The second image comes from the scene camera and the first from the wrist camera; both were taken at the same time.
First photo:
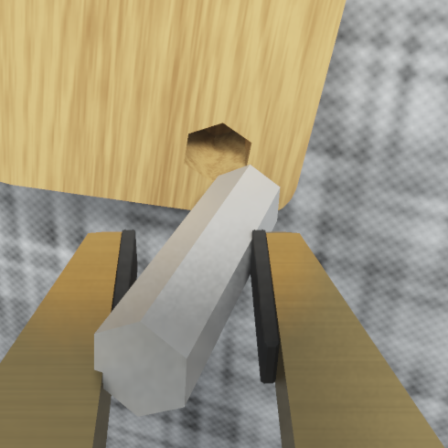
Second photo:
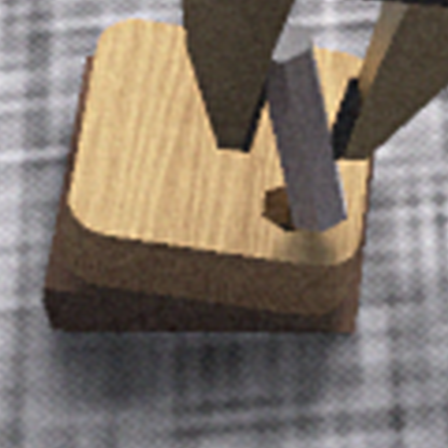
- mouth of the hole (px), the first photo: (217, 153)
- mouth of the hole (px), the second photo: (290, 207)
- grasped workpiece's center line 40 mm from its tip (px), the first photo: (163, 331)
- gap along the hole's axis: 6.1 mm
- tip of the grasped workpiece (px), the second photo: (320, 212)
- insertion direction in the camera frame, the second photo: [-0.21, 0.57, 0.79]
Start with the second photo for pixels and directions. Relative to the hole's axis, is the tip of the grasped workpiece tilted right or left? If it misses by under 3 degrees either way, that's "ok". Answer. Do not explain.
right
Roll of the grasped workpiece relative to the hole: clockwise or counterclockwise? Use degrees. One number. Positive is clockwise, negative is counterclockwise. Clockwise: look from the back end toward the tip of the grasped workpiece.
-7
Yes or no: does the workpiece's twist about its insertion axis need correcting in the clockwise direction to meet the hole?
Yes
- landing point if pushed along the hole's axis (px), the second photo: (316, 228)
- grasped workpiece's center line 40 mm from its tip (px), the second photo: (288, 69)
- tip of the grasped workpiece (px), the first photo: (247, 198)
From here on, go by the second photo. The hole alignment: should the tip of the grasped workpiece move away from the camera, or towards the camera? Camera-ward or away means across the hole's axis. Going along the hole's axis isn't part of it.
away
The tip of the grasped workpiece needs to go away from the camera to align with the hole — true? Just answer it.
yes
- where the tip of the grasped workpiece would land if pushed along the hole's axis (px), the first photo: (247, 177)
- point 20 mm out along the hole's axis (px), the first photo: (213, 227)
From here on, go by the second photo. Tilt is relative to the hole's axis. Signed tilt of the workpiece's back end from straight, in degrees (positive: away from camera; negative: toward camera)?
+10°
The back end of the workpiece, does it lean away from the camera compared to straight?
Yes
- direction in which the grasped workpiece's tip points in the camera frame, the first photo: [0.33, -0.27, 0.91]
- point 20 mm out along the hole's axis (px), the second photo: (301, 153)
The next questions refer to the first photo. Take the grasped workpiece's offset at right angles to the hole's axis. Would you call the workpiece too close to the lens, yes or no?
No
